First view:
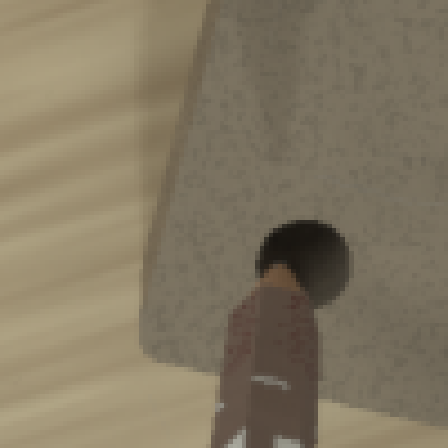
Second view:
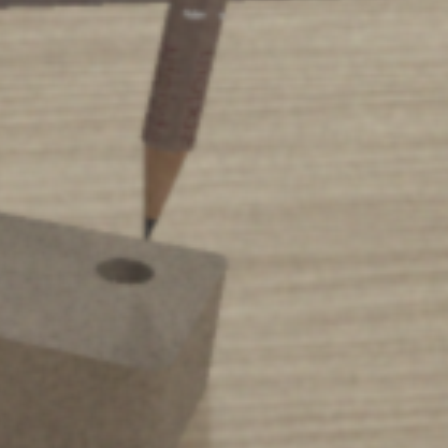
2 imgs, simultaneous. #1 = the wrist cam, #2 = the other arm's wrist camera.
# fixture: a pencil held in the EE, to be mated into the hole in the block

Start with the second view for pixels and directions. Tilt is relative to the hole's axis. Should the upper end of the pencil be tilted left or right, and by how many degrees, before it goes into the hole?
Left, 5 degrees
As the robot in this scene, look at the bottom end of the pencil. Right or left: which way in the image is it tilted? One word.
left
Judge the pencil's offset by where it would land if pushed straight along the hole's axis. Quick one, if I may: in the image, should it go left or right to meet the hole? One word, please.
left
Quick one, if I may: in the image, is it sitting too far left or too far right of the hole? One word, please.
right
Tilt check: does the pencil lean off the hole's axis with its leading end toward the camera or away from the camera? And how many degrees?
toward, 3°
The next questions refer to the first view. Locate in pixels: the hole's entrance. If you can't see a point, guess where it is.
(304, 265)
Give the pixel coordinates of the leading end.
(281, 262)
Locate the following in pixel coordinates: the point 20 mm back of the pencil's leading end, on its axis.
(274, 329)
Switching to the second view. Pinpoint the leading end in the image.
(146, 238)
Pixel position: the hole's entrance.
(124, 271)
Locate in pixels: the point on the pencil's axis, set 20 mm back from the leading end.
(168, 138)
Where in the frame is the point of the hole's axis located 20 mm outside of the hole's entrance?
(136, 175)
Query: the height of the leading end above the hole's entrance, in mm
9 mm
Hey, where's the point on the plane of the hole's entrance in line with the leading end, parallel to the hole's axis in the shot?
(141, 279)
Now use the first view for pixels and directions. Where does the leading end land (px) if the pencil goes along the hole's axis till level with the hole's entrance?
(277, 241)
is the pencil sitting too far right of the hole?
no
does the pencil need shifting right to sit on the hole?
yes
